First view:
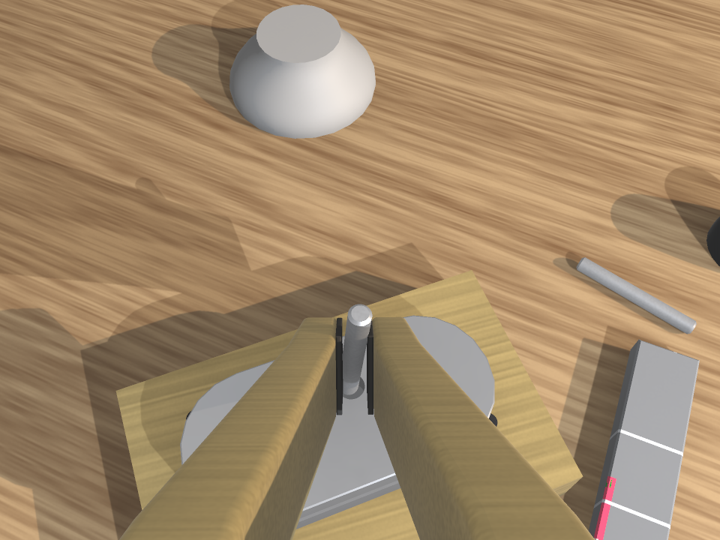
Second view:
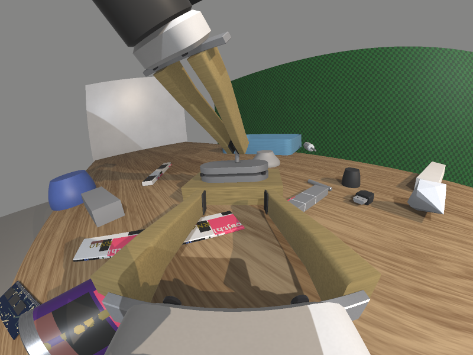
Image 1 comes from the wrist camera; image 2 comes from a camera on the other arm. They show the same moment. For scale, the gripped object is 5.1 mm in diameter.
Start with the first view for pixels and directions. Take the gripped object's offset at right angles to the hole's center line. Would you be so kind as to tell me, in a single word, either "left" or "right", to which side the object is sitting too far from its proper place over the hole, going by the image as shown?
left

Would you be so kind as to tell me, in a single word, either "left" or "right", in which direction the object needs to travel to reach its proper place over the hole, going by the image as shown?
right

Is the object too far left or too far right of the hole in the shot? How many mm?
Left, 0.7 mm

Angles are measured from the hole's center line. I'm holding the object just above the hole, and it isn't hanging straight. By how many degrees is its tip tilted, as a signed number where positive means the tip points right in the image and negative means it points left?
-4°

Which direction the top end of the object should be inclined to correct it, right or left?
It should be inclined to the left.

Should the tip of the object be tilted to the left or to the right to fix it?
The tip should be tilted to the right.
